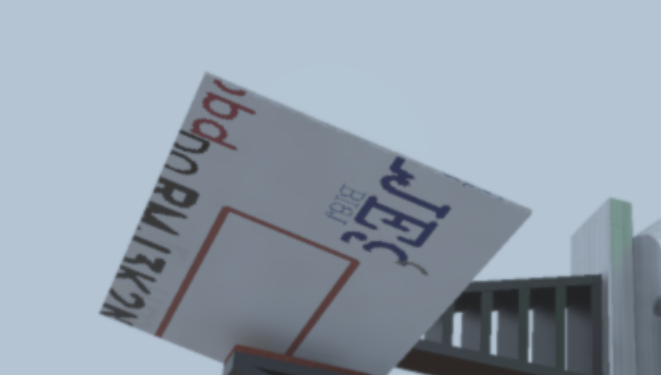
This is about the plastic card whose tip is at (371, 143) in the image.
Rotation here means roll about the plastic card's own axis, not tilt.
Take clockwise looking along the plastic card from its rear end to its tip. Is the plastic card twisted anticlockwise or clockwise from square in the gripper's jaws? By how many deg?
10 degrees anticlockwise
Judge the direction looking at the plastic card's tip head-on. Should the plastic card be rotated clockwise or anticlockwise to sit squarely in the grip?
Anticlockwise
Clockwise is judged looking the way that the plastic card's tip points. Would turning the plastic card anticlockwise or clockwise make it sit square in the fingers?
Clockwise
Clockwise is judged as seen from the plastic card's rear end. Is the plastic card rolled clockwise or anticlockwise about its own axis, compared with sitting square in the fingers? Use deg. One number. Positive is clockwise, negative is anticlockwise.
-10
